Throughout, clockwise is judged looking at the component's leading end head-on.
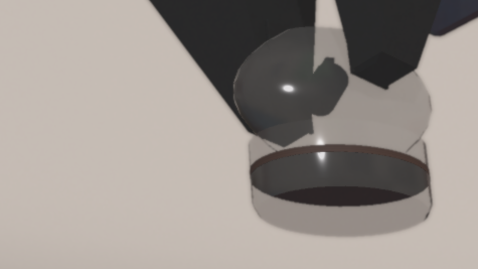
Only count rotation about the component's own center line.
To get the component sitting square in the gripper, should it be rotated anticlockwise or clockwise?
Clockwise
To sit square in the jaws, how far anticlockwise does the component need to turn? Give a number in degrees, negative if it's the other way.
-29
